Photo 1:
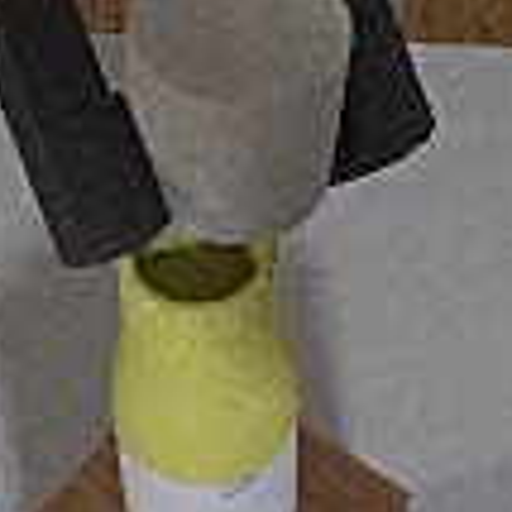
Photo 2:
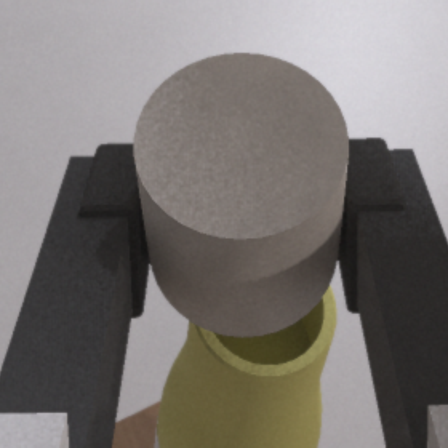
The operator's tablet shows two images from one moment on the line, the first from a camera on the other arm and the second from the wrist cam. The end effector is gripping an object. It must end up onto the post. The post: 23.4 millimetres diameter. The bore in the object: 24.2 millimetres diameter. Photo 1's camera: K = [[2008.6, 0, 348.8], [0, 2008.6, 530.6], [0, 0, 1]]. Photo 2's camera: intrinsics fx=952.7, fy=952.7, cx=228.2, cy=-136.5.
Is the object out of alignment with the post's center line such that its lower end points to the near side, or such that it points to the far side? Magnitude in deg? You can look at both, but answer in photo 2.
4 degrees to the far side
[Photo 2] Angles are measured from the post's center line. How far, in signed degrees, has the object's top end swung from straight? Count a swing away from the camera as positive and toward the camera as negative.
-4°
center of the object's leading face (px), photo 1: (227, 164)
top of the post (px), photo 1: (196, 248)
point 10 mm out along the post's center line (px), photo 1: (194, 207)
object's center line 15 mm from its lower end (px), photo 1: (234, 87)
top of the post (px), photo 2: (264, 303)
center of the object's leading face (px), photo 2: (243, 241)
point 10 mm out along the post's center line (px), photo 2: (272, 270)
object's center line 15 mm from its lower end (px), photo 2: (242, 185)
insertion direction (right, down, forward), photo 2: [-0.09, 0.79, 0.60]
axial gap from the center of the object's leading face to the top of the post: 17.2 mm
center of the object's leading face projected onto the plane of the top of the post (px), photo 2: (232, 300)
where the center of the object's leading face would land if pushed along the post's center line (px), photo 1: (229, 236)
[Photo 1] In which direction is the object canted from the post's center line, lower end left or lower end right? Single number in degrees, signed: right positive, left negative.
-5
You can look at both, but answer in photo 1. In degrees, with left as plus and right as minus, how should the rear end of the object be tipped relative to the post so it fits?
+5°
